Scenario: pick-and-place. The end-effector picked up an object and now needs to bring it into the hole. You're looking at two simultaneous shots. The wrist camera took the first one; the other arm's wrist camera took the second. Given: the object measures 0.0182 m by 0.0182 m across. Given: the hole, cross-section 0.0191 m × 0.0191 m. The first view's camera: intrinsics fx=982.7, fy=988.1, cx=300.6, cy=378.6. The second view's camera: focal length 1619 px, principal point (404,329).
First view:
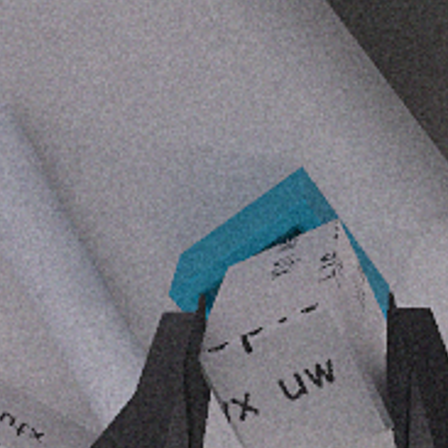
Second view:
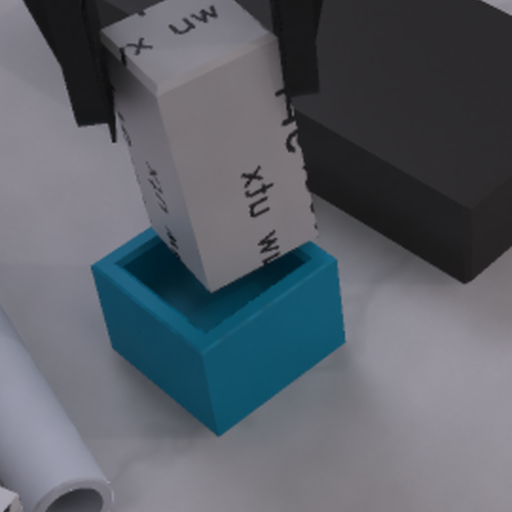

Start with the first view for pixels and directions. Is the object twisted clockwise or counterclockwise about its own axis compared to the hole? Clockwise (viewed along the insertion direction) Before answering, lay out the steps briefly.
Across its tip, its midline runs from (260,315) to (358,273)
Matched to the hole, that would run from (265,323) to (353,264)
So it's rolled about 10° clockwise
Answer: clockwise
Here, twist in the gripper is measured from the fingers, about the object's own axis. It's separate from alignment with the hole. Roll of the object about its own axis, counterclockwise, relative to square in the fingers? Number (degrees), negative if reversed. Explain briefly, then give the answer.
Across its tip, its midline runs from (260,315) to (358,273)
Square in the fingers, that would run from (255,294) to (363,294)
So it's rolled about 25° counterclockwise
Answer: 25
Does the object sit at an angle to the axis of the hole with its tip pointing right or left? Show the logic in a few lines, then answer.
Tip at (308,294)
30 mm back along its center line: (297,374)
If it were straight, that would be at (312,385)
The difference has a component of 15.3 px left
At about 7.98 px/mm, that's 15.3 / 7.98 = 1.9 mm
Its back end leans asin(1.9 / 30) = 4° that way, so its tip points right
Answer: right
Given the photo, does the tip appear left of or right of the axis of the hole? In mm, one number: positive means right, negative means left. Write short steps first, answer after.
Tip at (308,294), hole at (284,312)
Gap along the axis ≈ 1.1 mm
Pushed straight in, it lands at (308,291)
Its miss has a component of 24.3 px right
Scale that way ≈ 6.47 px/mm
Offset = 24.3 / 6.47 = 3.8 mm
Answer: 3.8
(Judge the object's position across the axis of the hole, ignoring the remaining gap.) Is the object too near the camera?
Yes
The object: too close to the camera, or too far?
Too close
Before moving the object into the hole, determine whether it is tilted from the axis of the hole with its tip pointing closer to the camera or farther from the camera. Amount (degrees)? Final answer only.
farther, 3°
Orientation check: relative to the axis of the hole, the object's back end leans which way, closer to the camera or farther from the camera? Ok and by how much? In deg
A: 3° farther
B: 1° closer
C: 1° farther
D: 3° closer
D
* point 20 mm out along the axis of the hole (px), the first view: (283,370)
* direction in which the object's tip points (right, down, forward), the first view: [0.06, -0.41, 0.91]
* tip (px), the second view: (235,236)
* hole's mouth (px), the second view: (213,260)
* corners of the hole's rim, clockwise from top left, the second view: (121,263), (220,197), (304,258), (204,328)
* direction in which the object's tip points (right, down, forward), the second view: [0.12, 0.70, 0.70]
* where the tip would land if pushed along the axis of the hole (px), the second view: (236,241)
